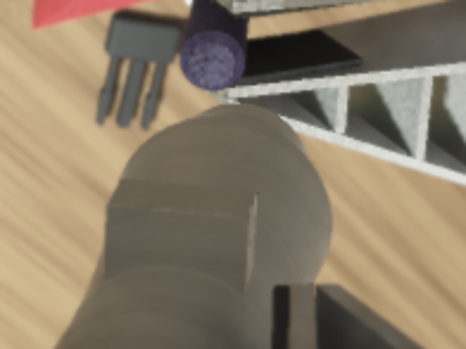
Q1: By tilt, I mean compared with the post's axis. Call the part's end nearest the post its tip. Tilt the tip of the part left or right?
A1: Left
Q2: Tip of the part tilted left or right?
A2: Right
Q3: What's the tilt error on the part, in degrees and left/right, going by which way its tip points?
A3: 6° right
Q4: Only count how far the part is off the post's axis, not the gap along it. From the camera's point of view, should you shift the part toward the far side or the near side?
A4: The far side
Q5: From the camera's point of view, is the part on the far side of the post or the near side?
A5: The near side
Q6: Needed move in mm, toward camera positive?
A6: -1.1 mm
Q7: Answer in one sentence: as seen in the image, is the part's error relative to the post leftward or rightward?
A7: Its error is rightward.
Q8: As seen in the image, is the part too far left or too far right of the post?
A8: Too far right
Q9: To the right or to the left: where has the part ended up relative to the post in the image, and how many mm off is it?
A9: To the right, 4.7 mm
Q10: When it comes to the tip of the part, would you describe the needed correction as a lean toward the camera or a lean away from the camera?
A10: Toward
